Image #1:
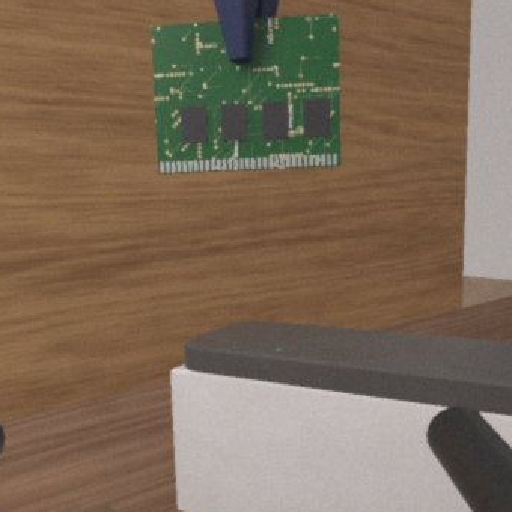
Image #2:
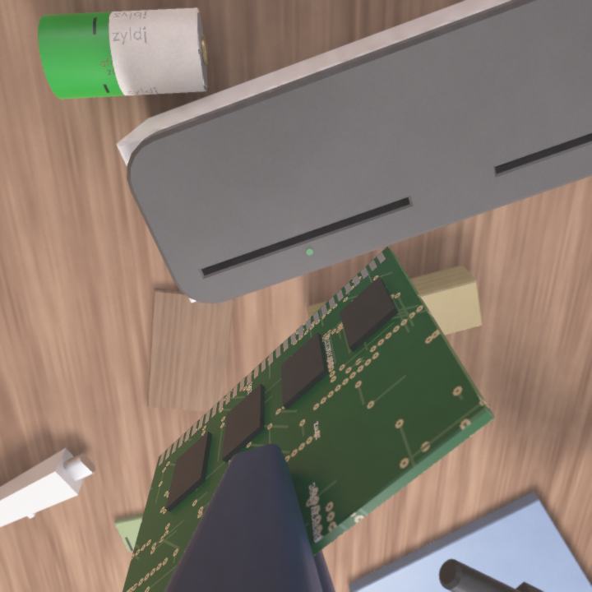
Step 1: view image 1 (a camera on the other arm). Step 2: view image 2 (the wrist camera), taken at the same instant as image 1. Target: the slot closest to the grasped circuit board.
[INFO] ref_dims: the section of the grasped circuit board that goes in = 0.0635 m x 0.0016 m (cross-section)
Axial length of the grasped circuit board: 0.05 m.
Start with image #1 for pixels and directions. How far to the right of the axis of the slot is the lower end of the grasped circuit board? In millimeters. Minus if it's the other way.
-11.3
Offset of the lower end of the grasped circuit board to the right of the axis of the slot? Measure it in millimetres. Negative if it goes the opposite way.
-11.3
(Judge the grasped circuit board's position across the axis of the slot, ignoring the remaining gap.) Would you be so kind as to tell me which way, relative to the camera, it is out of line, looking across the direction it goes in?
Away from the camera
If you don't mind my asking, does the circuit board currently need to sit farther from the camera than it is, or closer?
closer
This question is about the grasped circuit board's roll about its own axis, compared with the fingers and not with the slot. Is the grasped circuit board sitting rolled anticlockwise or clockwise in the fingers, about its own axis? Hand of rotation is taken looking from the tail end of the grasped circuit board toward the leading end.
Anticlockwise
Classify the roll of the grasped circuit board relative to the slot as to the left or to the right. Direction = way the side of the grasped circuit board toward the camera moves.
Right
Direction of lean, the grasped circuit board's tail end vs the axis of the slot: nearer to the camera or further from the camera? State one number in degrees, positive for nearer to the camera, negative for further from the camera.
-2.1
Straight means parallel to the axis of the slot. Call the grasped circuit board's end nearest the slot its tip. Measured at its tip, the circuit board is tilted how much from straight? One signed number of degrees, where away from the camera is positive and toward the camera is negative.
-2.1°
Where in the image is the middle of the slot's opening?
(284, 347)
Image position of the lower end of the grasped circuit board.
(248, 170)
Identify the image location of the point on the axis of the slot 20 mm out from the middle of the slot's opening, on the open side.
(283, 291)
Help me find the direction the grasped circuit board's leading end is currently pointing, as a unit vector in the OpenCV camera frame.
[0.04, 0.99, 0.15]
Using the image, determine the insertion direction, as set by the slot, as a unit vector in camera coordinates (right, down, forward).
[0.03, 0.98, 0.19]
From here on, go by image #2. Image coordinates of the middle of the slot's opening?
(304, 237)
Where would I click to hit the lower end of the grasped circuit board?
(267, 361)
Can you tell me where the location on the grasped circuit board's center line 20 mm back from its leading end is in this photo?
(267, 424)
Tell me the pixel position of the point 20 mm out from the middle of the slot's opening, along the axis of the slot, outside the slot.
(311, 262)
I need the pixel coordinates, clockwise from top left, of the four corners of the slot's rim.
(202, 269), (407, 198), (409, 205), (205, 276)
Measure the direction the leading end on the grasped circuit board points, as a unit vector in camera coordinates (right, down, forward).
[-0.04, -0.40, 0.91]
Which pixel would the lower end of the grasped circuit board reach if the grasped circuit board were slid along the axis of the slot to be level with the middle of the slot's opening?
(261, 250)
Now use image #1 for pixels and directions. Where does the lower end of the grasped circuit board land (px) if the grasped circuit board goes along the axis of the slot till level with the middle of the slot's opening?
(253, 343)
